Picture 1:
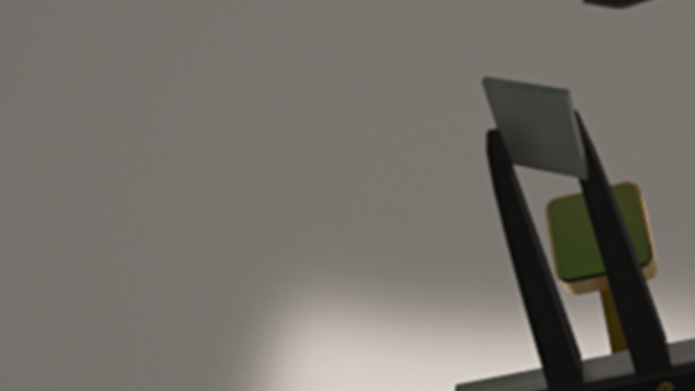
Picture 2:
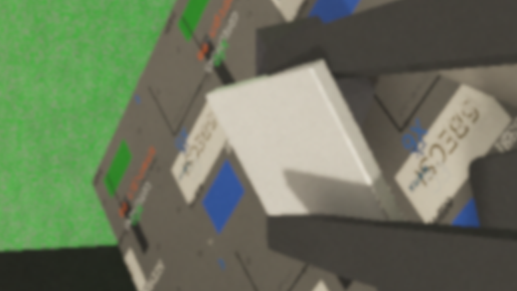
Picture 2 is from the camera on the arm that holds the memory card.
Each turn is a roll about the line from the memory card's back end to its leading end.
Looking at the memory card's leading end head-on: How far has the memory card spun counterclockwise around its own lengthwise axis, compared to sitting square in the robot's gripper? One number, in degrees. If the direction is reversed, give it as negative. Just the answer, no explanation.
-29
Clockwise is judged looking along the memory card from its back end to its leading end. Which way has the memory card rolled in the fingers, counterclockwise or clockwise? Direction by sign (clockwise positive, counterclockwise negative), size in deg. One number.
-29
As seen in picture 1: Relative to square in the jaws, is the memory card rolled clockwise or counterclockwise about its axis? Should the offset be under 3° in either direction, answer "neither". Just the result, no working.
clockwise
